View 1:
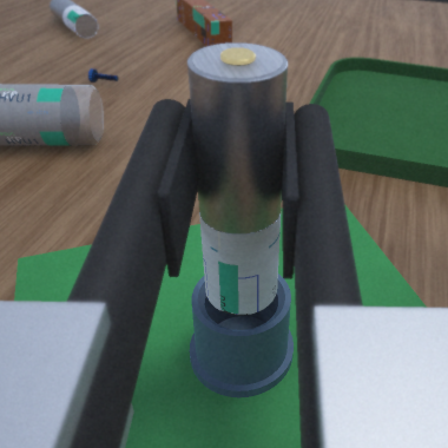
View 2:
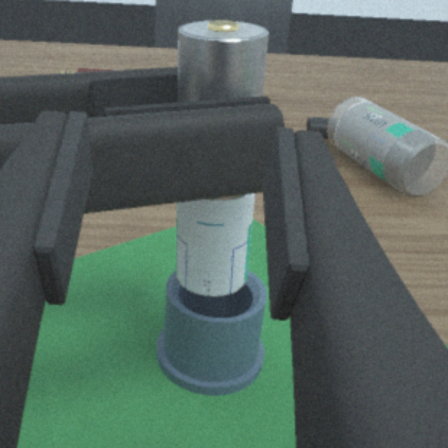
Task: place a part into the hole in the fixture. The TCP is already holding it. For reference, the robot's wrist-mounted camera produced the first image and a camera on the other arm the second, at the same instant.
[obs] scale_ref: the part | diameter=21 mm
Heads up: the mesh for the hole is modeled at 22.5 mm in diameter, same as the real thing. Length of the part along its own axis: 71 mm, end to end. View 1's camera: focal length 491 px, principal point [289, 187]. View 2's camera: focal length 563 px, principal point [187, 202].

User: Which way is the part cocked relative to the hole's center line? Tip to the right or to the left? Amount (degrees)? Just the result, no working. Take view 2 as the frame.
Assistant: right, 2 degrees
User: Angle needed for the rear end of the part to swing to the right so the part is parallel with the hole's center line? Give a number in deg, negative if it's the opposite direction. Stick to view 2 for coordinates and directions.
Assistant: 2
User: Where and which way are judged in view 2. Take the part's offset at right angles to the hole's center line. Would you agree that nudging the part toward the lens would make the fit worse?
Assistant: Yes
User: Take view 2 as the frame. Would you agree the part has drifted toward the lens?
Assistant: Yes
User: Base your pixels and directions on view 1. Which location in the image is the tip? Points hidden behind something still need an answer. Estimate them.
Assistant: [241, 287]
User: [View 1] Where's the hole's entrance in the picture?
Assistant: [241, 296]
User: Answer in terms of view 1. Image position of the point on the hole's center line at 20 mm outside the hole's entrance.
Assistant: [241, 245]
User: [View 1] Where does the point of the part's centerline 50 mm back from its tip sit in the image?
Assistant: [239, 141]
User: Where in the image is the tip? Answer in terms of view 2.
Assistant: [211, 274]
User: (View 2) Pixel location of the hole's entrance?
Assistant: [216, 288]
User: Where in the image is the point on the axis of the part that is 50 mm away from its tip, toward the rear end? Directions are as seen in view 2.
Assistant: [219, 111]
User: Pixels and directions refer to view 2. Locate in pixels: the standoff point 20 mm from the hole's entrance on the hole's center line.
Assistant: [222, 231]
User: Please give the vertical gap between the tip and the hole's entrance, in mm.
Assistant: 6 mm
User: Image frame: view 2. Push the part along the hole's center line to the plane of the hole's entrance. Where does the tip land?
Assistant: [210, 290]
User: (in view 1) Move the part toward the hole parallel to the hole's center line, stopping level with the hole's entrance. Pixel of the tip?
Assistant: [241, 300]
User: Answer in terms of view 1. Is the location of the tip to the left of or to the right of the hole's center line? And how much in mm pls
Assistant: 0 mm
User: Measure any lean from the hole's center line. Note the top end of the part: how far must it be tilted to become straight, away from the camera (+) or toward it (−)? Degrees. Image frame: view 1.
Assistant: 2°
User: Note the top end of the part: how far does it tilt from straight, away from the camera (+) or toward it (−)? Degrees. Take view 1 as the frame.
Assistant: -2°
